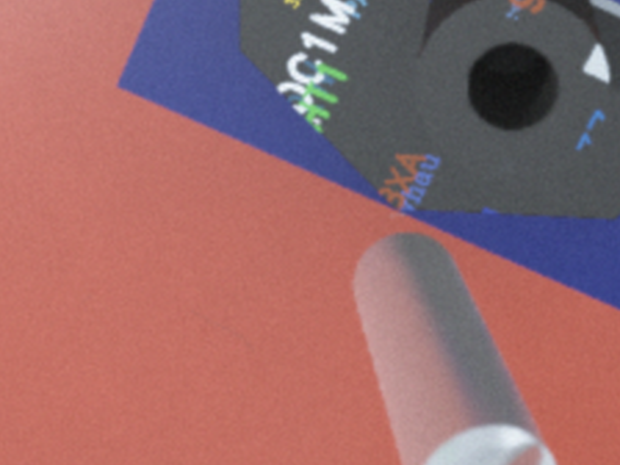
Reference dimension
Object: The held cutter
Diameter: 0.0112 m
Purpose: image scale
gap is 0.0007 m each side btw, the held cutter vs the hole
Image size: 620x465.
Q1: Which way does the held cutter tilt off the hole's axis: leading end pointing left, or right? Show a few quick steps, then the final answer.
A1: Leading end at (404, 279)
30 mm back along its center line: (445, 384)
If it were straight, that would be at (385, 411)
The difference has a component of 58.1 px right
At about 11.21 px/mm, that's 58.1 / 11.21 = 5.2 mm
Its tail end leans asin(5.2 / 30) = 10° that way, so its leading end points left
Final answer: Left
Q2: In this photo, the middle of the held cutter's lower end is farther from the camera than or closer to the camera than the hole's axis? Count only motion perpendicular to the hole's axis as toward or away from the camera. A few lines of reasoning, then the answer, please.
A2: Leading end at (404, 279), hole at (512, 88)
Gap along the axis ≈ 55.8 mm
Pushed straight in, it lands at (426, 122)
Its miss has a component of 38.9 px farther from the camera
Scale that way ≈ 6.8 px/mm
Offset = 38.9 / 6.8 = 5.7 mm
Final answer: Farther
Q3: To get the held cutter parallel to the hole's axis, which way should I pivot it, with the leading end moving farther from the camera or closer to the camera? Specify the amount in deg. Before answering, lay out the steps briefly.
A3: Leading end at (404, 279)
30 mm back along its center line: (445, 384)
If it were straight, that would be at (385, 411)
The difference has a component of 27.6 px closer to the camera
At about 10.16 px/mm, that's 27.6 / 10.16 = 2.7 mm
Its tail end leans asin(2.7 / 30) = 5° that way, so its leading end points farther from the camera
Final answer: 5° closer
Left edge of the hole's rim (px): (467, 85)
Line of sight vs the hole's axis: 16°
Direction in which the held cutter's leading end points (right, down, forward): [-0.20, -0.19, 0.96]
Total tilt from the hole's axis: 11°
